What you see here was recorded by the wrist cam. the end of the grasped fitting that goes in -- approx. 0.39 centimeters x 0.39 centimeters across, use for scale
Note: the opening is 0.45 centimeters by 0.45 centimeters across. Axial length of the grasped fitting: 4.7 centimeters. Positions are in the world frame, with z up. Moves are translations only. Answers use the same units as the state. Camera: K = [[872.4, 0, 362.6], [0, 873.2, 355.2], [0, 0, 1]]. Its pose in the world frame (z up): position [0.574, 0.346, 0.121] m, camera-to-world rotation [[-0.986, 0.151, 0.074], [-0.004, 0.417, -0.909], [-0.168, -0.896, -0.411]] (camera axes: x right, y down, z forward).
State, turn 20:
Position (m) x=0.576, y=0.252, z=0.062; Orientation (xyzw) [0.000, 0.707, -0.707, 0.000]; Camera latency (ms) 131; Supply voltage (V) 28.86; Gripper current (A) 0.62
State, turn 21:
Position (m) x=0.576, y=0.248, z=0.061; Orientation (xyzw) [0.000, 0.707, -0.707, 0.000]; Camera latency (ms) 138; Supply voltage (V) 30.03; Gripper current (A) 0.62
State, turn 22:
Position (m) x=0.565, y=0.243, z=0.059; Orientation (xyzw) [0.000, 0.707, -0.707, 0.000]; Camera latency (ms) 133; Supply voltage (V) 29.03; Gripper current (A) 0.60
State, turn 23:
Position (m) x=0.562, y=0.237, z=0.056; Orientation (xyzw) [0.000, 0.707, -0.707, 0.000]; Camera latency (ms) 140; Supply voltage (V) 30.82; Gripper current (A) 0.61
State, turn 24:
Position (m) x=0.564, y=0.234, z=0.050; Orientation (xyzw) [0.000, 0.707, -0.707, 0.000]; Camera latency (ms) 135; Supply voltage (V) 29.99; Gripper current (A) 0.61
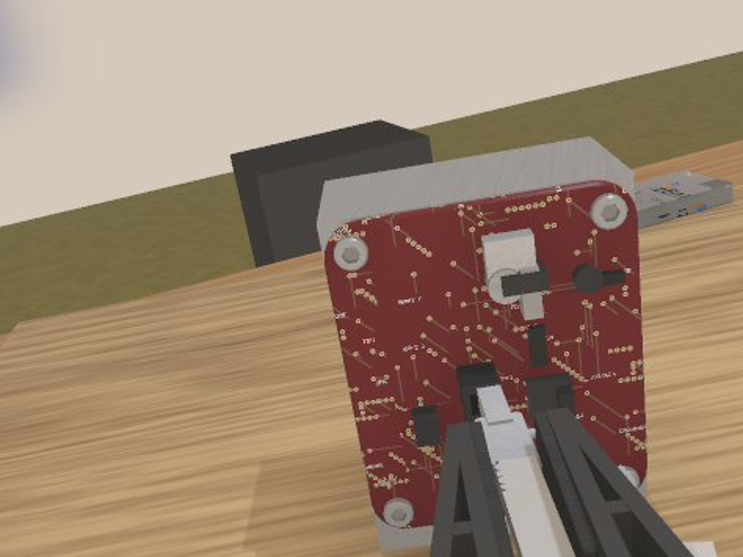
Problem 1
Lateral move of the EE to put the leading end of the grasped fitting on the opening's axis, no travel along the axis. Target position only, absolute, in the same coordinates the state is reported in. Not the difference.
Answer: x=0.564, y=0.234, z=0.039
